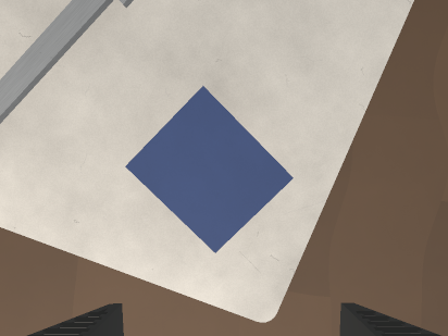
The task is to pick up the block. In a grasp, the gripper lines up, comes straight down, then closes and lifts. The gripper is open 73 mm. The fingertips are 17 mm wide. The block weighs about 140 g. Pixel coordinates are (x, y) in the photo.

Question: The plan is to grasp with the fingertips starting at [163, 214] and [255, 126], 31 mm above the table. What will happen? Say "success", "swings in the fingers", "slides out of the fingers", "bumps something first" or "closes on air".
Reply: success
